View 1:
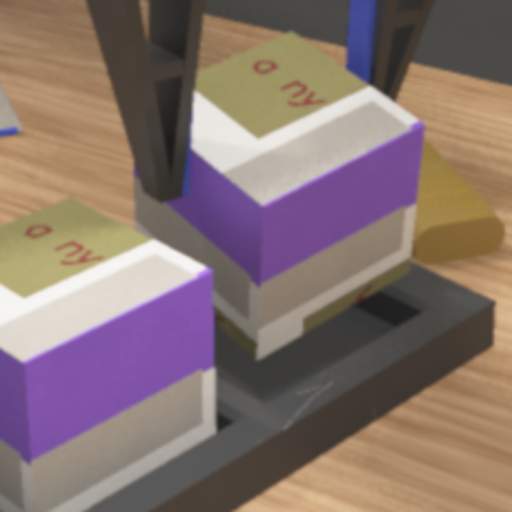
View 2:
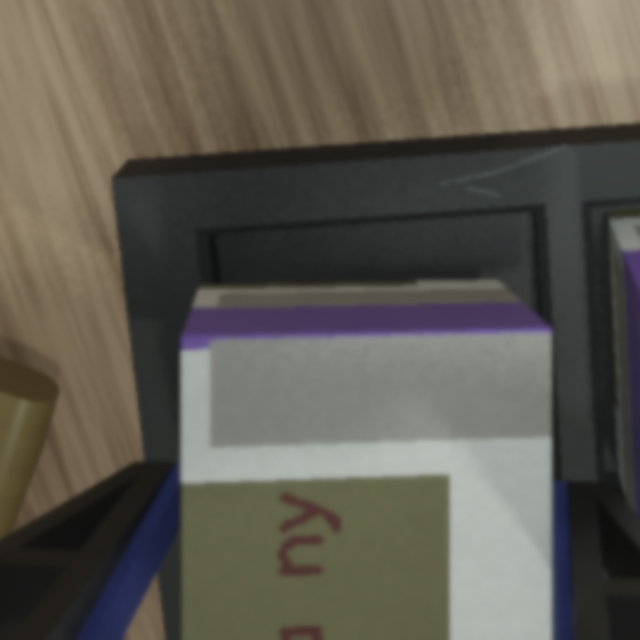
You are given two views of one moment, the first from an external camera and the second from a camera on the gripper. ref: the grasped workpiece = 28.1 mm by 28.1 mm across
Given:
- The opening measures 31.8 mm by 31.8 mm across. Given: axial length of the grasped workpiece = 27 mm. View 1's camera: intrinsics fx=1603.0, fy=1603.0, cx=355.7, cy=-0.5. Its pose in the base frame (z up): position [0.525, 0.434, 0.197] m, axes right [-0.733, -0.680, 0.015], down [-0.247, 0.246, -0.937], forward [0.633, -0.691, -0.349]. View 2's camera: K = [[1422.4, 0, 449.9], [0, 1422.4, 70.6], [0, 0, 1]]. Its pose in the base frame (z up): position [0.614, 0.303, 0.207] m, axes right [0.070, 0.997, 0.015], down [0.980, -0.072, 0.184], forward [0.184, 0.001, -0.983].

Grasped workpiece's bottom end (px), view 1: (271, 261)
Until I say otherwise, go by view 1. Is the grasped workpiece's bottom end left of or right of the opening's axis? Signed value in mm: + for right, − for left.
+0.6
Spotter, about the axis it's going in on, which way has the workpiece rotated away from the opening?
Clockwise
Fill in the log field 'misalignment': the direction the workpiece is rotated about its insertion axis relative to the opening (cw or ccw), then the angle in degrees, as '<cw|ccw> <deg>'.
cw 5
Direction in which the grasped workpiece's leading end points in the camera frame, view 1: [-0.06, 0.84, 0.54]
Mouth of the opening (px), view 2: (384, 382)
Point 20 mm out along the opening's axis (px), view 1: (267, 181)
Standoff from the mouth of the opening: 5.2 mm
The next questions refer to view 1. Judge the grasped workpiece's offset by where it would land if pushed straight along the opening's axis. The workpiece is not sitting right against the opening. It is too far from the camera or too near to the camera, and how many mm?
Too far from the camera, by 4.0 mm.
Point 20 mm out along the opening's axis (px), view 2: (376, 476)
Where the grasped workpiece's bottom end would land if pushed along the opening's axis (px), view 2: (353, 408)
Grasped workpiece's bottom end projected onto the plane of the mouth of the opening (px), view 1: (271, 292)
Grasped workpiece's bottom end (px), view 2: (350, 430)
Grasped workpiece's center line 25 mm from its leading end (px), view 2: (367, 510)
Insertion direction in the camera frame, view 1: [-0.01, 0.94, 0.35]
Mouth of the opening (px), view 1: (267, 307)
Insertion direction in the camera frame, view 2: [-0.01, -0.18, 0.98]
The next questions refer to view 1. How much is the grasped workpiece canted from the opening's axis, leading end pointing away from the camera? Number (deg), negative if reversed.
+12
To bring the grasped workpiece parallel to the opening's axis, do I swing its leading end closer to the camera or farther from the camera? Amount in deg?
Closer, 12°
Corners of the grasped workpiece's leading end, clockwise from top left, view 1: (134, 249), (284, 174), (408, 272), (257, 361)
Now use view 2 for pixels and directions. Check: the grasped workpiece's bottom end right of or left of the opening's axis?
Left
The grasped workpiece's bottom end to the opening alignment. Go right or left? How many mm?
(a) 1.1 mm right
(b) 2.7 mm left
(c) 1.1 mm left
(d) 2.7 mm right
d
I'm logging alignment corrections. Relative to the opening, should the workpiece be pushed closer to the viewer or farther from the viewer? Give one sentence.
It should be pushed closer to the viewer.
